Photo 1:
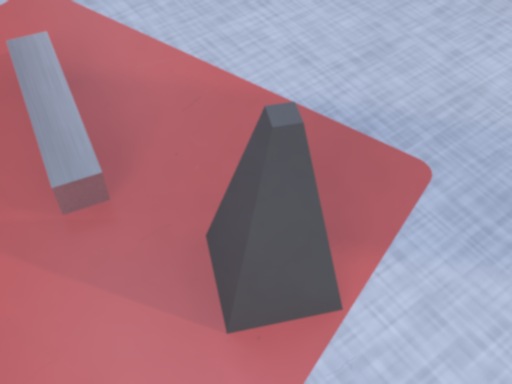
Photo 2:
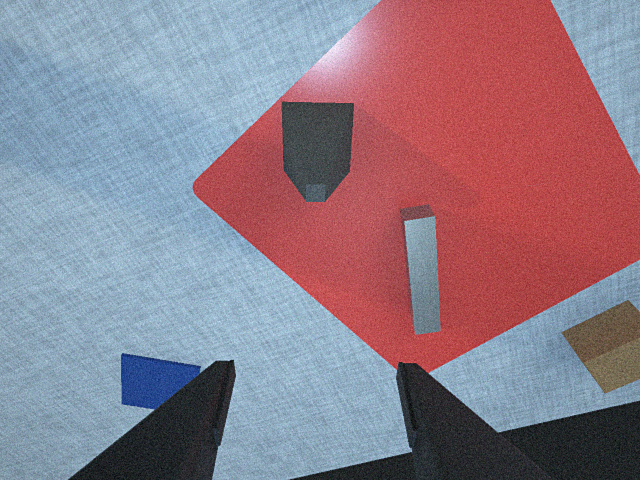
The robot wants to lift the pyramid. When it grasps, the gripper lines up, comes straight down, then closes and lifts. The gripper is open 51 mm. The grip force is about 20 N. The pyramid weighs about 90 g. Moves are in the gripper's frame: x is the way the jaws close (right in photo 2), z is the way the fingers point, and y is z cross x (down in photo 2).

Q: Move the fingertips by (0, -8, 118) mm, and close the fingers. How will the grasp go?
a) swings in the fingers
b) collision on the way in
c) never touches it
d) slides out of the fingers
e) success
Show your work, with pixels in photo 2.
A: Open fingertips: (271, 188) and (363, 189)
Their height above the table: 84 mm
Way in: clear.
The fingers overlap it by 10 mm from their tips.
Width at the pads: 14 mm
Once gripped, the pads press on it about 10° from head-on.
Weight: about 90 g
Center of mass: (316, 151), 3 mm horizontally from the middle of where it's gripped
The pads can hold that.
Answer: e
